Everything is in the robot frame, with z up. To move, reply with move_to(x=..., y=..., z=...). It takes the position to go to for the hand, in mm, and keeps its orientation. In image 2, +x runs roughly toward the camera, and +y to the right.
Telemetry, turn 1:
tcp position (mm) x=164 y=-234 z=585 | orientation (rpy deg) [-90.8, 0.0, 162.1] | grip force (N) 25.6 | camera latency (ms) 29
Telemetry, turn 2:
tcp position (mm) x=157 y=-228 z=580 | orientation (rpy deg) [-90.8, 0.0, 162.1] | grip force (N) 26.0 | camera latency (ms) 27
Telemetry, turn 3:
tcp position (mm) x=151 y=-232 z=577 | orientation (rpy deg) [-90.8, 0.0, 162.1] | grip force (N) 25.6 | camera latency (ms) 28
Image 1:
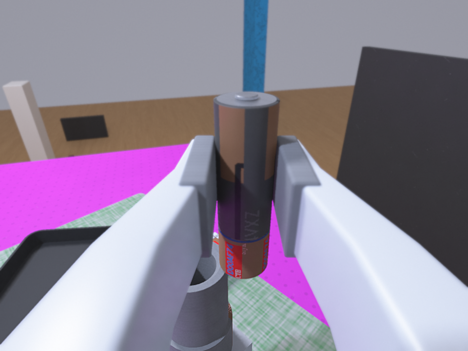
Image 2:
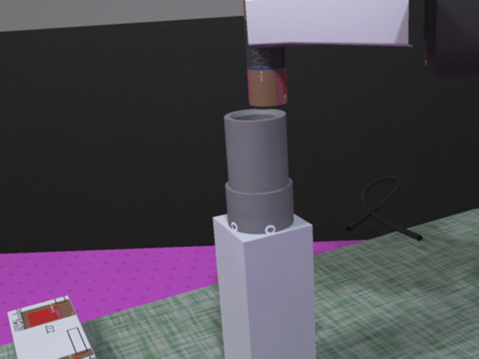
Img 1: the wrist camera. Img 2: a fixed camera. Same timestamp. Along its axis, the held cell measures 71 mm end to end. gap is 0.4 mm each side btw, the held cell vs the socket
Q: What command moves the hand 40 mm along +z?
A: move_to(x=151, y=-232, z=617)

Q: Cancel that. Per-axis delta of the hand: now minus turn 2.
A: x=-6 y=-4 z=-3
